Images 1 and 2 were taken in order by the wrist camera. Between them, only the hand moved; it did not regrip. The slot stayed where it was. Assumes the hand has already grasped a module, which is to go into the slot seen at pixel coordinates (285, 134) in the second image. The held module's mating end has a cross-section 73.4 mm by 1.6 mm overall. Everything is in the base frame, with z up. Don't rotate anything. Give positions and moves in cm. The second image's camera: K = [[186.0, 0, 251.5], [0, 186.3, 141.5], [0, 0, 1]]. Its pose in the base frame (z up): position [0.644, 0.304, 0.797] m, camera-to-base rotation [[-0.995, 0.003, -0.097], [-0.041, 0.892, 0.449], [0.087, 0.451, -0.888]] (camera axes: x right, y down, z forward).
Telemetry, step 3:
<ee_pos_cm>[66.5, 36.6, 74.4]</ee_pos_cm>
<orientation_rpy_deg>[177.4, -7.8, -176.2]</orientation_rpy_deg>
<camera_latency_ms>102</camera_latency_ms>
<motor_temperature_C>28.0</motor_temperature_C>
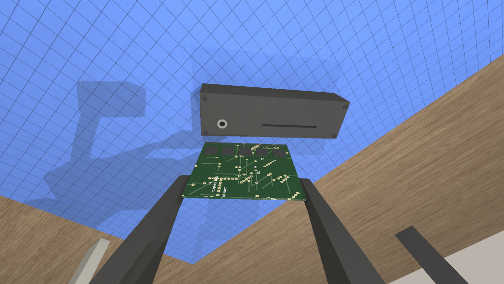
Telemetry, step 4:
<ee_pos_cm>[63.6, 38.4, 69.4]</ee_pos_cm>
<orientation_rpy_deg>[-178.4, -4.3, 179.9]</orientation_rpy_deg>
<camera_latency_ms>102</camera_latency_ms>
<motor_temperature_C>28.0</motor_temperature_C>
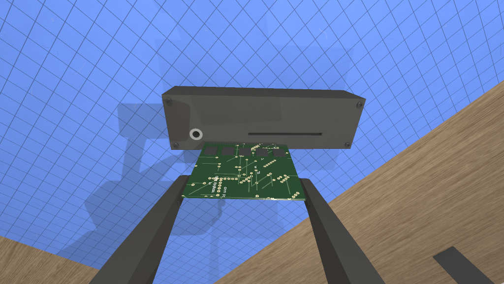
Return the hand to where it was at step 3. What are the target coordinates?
[66.5, 36.6, 74.4]

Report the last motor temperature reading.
28.0 C

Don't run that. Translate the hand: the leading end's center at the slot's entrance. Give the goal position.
[59.6, 38.1, 67.9]
